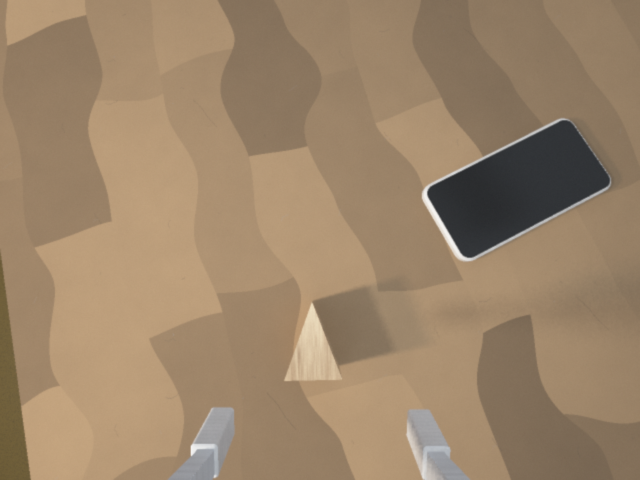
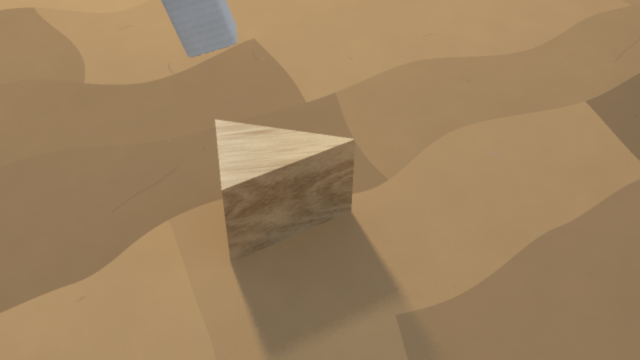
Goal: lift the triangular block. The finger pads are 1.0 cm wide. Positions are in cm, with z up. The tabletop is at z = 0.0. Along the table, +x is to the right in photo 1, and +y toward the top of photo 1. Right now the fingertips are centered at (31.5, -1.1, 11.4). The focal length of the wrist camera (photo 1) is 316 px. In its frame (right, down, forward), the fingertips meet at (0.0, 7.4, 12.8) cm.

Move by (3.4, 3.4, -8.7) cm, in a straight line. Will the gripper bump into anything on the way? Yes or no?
Yes
